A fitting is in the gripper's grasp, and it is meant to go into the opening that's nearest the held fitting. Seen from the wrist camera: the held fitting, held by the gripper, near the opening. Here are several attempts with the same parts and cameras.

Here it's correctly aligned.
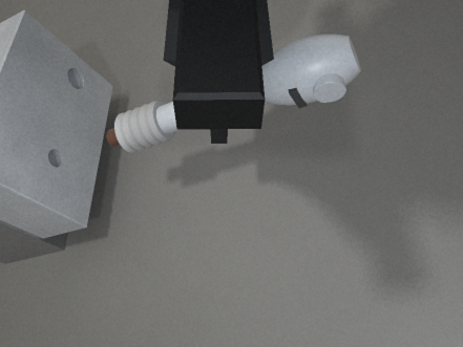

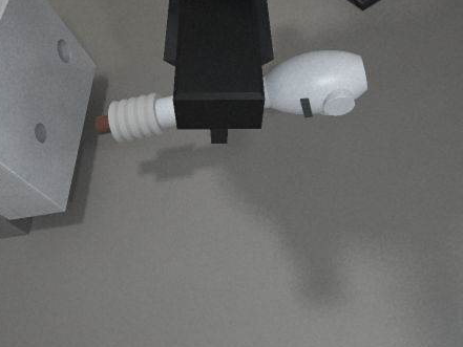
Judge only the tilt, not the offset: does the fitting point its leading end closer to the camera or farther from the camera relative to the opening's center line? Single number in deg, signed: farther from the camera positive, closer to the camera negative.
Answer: 0
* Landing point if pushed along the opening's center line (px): (44,137)

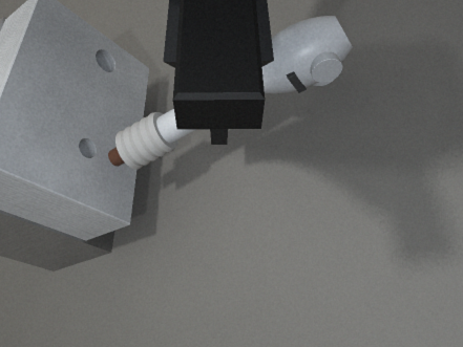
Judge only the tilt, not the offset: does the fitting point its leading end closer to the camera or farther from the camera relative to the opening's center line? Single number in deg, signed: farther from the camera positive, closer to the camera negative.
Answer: -11
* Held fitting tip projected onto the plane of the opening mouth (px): (111,159)

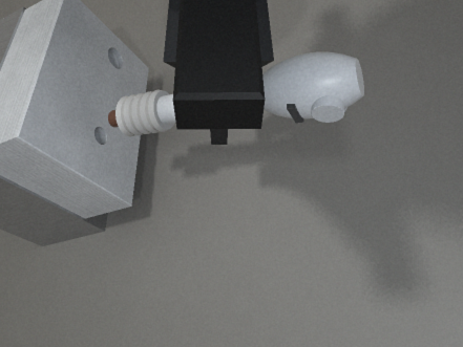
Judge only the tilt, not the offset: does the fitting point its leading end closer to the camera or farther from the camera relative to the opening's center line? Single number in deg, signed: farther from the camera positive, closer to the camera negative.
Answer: 5
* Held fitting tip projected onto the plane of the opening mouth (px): (93,126)

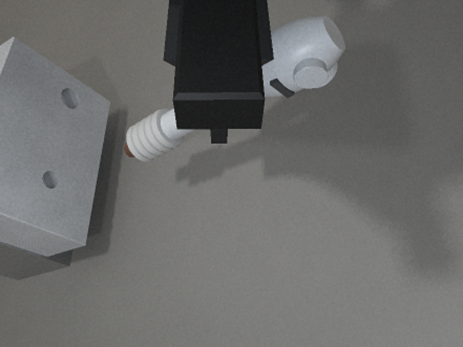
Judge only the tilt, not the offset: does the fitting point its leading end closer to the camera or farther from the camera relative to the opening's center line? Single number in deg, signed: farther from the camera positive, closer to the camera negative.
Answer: 7
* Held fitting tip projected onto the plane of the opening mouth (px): (67,175)

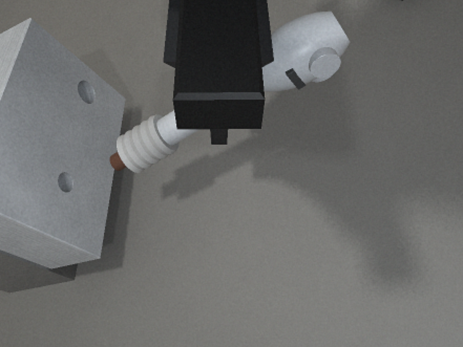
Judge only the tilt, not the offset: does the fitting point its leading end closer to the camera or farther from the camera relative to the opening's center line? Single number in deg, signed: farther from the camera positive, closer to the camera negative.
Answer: -4
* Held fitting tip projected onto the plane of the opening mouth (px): (81,173)

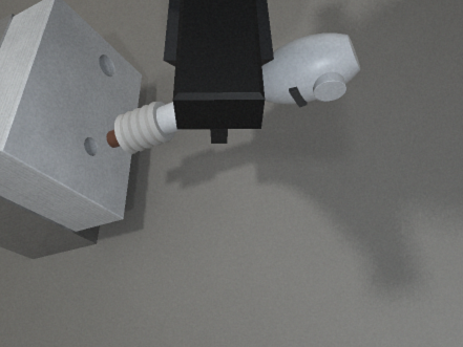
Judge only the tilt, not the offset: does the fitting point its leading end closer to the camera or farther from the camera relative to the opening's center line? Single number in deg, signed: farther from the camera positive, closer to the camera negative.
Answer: 0
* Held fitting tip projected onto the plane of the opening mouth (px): (90,147)

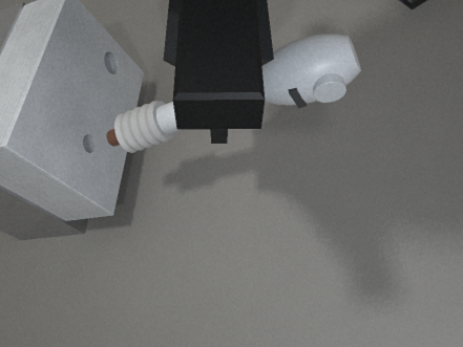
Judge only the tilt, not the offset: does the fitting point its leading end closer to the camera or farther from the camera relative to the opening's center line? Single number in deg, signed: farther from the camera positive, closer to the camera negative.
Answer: 1
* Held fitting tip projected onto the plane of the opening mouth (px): (82,144)
